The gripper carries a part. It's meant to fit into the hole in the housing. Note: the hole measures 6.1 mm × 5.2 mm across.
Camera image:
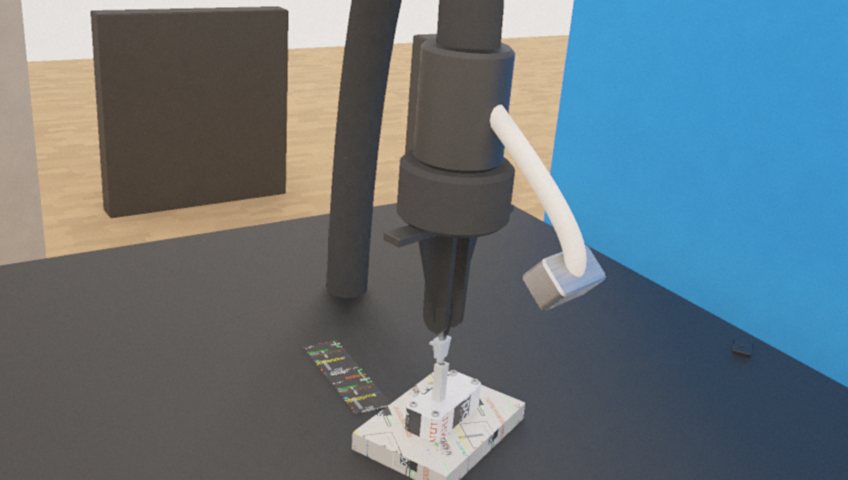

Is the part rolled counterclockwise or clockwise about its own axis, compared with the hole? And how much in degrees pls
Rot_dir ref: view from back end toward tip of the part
Hard to tell from this view: somewhere between 31° clockwise and 35° counterclockwise. A closer look or another angle would help.
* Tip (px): (440, 361)
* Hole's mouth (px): (441, 363)
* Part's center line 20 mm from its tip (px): (442, 338)
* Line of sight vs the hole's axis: 59°
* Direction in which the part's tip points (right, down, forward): [-0.07, 0.92, 0.39]
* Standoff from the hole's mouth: 0.15 cm
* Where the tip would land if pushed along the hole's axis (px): (439, 363)
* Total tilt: 0°
